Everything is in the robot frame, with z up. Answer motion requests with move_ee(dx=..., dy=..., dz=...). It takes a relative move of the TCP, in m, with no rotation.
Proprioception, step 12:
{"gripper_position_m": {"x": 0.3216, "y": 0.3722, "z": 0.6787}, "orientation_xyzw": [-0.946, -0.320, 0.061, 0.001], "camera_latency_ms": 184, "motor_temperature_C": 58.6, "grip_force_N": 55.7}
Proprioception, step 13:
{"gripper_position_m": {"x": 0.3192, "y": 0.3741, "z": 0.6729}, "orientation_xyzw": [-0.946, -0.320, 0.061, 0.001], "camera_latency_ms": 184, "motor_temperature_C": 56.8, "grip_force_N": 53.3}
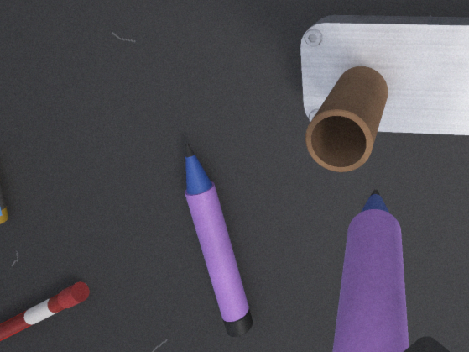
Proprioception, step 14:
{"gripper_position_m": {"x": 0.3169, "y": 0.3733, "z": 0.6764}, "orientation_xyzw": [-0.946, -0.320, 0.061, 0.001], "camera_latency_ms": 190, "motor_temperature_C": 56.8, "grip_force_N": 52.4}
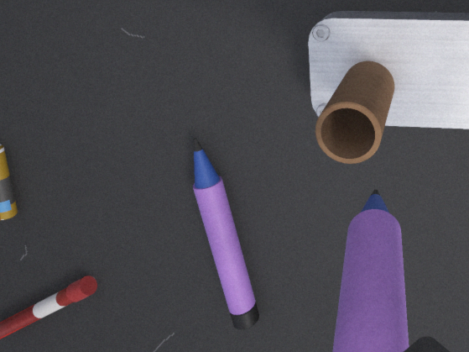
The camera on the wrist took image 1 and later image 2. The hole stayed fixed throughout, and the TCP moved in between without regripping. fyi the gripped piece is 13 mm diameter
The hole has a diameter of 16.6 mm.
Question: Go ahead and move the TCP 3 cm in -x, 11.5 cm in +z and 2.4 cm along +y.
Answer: move_ee(dx=-0.0300, dy=0.0240, dz=0.1150)
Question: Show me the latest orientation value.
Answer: [-0.946, -0.320, 0.061, 0.001]
